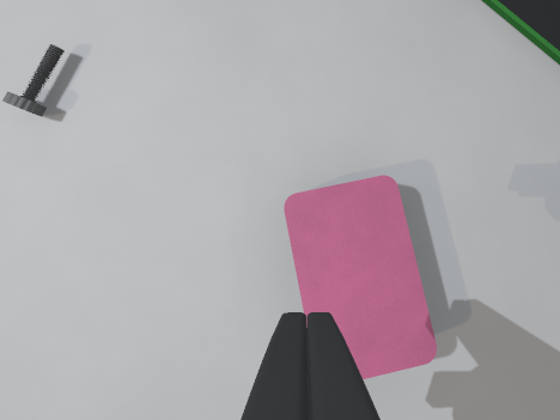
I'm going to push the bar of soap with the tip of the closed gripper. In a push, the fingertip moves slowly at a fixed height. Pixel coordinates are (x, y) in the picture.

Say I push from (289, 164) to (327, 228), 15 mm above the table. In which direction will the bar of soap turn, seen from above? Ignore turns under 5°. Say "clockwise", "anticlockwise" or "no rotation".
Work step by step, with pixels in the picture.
In the picture, it goes mostly down.
The center of mass is at (354, 271).
The push's line passes through the center of mass.
Pushing down, through the center of mass, slides it with almost no turn.
Answer: no rotation
